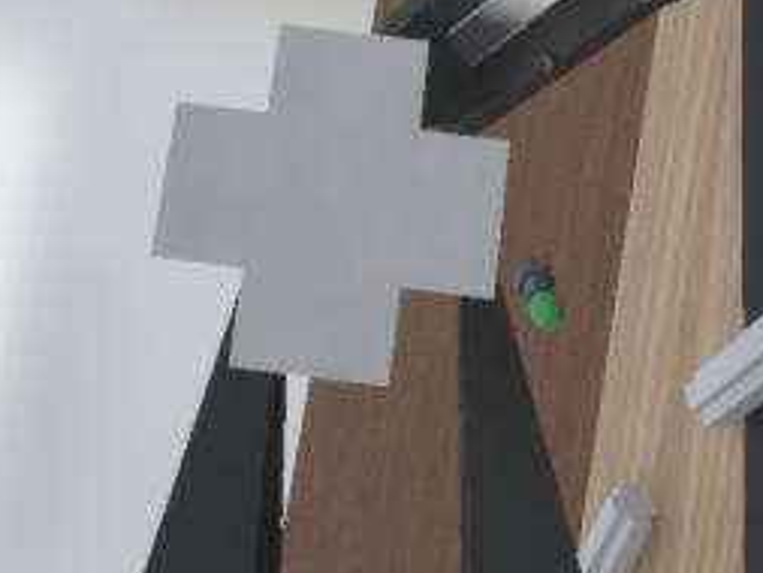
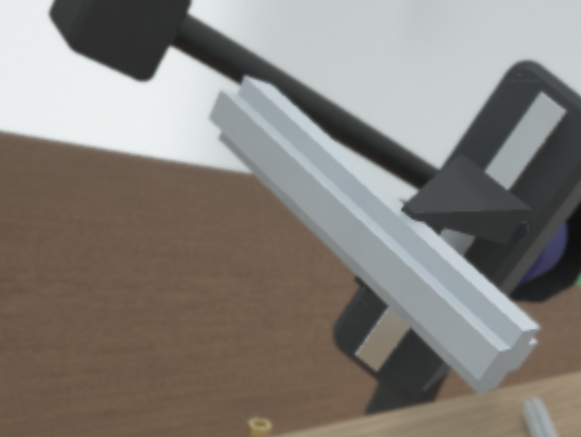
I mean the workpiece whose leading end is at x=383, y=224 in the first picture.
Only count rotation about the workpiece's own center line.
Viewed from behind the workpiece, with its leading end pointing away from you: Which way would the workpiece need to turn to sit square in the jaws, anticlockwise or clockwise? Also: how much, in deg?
anticlockwise, 7 degrees
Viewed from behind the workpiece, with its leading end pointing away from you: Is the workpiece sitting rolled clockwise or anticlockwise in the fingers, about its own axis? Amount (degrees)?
clockwise, 7 degrees
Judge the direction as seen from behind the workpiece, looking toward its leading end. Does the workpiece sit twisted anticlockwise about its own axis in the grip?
no
